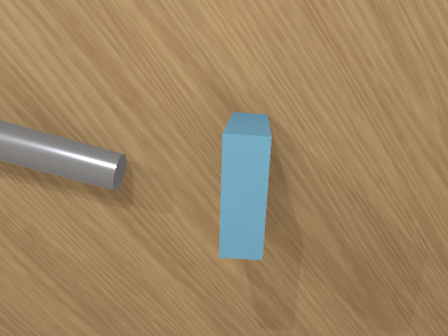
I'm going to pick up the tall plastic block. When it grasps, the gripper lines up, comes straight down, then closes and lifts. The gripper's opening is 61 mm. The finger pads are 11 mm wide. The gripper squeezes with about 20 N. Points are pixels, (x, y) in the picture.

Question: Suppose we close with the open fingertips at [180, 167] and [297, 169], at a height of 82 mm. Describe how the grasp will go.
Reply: It's held firmly, and lifts cleanly.
